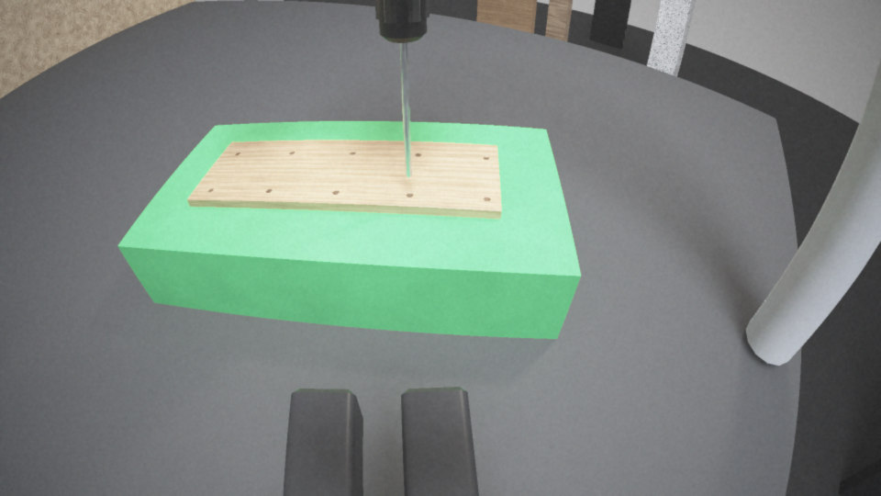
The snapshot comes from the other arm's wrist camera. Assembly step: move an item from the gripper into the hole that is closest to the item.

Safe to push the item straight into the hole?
Yes. It's lined up and straight, so push it straight in.
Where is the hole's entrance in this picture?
(409,194)
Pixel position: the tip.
(408,175)
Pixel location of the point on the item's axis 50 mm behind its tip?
(405,90)
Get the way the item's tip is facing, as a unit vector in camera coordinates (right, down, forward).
[-0.01, 0.71, 0.70]
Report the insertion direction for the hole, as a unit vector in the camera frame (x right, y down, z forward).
[-0.01, 0.71, 0.70]
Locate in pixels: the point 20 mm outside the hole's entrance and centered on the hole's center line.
(408,164)
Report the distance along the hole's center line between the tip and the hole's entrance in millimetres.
12.9 mm
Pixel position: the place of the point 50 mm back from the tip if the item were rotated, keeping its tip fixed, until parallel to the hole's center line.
(405,90)
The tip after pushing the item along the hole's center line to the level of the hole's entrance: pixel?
(409,194)
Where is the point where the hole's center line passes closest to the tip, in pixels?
(408,175)
